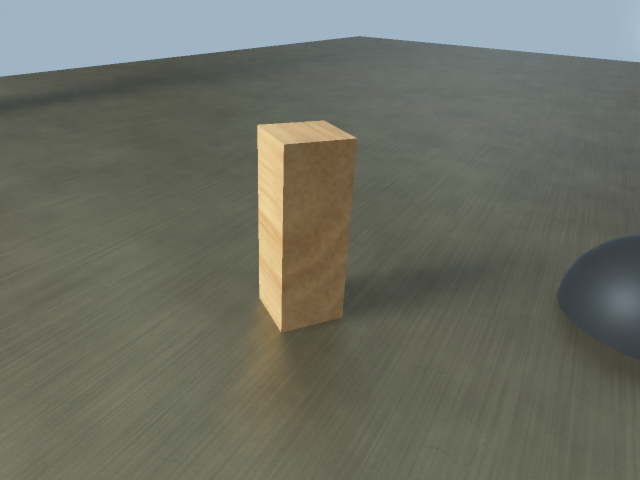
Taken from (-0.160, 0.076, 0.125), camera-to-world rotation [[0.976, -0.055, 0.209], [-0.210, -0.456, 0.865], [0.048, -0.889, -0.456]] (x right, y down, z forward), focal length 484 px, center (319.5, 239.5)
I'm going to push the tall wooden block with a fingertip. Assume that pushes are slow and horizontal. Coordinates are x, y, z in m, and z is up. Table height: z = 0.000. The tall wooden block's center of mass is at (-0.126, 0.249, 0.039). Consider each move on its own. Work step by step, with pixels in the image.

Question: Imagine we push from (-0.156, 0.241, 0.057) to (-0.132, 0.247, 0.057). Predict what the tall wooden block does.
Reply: Center of mass: (302, 227)
Path: (223, 195) to (288, 187)
The push is 0.057 m up, and the edge of the base is 0.014 m past the center of mass.
Tipping takes table friction over about 0.2, and most tables have more.
Answer: It starts to tip over.

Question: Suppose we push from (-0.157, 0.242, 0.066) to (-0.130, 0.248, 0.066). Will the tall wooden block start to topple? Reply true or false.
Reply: Center of mass: (302, 227)
Path: (221, 171) to (293, 163)
The push is 0.066 m up, and the edge of the base is 0.014 m past the center of mass.
Tipping takes table friction over about 0.2, and most tables have more.
Answer: true
